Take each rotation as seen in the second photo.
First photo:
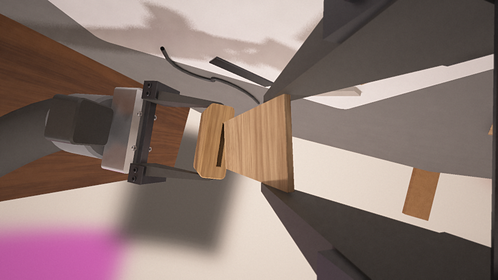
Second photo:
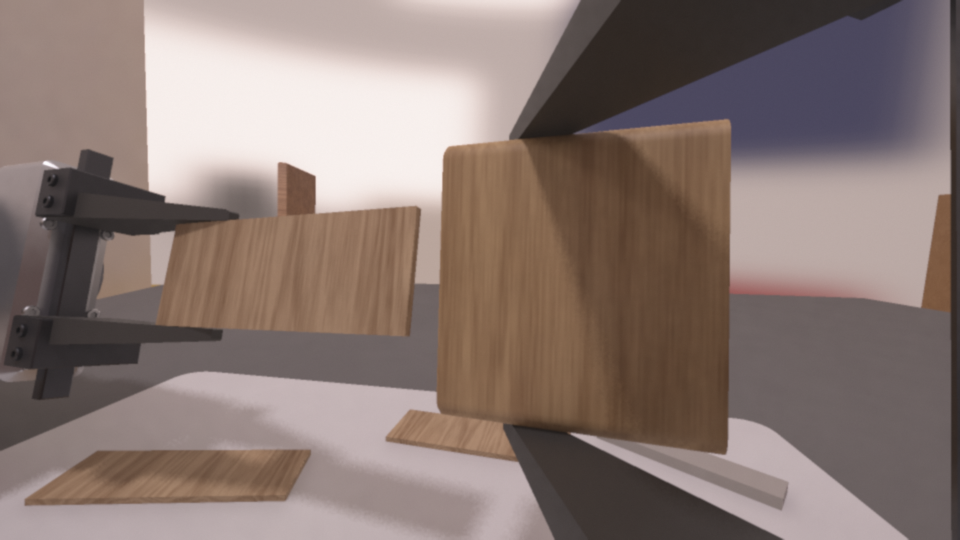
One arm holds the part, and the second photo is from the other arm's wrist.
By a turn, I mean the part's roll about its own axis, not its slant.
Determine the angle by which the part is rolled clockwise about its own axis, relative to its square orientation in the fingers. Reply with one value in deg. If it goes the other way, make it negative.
4
